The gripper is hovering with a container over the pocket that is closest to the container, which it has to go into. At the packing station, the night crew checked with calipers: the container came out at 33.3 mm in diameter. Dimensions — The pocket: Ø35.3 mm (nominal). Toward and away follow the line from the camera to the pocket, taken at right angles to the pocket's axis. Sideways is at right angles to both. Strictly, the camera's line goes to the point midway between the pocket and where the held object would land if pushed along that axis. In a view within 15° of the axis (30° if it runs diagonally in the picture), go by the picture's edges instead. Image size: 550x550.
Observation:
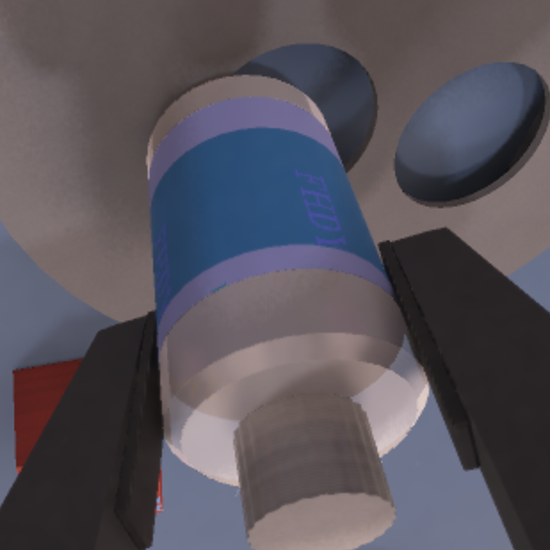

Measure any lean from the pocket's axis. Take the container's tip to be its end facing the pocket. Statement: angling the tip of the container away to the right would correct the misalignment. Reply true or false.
false

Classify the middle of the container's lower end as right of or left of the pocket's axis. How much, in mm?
left, 10.2 mm

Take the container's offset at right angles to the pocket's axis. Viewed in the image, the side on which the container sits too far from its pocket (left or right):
Left
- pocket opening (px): (290, 131)
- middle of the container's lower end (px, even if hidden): (237, 150)
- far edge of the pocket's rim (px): (321, 192)
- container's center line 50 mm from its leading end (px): (287, 375)
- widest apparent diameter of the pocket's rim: 190 px
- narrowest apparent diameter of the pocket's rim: 149 px
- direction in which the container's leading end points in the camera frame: [-0.12, -0.69, 0.71]
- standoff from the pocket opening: 2.2 mm
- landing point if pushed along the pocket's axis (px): (234, 143)
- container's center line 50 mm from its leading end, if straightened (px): (339, 357)
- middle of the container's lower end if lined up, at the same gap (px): (294, 138)
